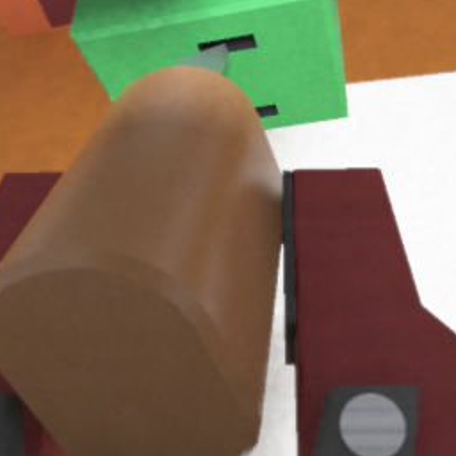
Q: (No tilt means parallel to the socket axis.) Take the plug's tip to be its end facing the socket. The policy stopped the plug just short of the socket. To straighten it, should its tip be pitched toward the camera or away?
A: Its tip should be pitched toward the camera.

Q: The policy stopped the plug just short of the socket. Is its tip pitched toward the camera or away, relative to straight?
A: Its tip is pitched away from the camera.

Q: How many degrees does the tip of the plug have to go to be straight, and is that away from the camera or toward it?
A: 24°, toward the camera

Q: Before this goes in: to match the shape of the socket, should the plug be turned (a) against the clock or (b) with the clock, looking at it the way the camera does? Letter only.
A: b

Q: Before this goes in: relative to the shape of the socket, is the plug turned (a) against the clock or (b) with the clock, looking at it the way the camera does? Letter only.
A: a

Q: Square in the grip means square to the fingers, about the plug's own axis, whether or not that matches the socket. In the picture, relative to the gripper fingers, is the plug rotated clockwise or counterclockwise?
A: It's rotated counterclockwise.

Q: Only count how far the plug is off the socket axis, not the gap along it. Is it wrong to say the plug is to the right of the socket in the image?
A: Yes

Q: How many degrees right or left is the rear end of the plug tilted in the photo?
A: 7° left.

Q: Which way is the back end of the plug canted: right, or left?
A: It's canted left.
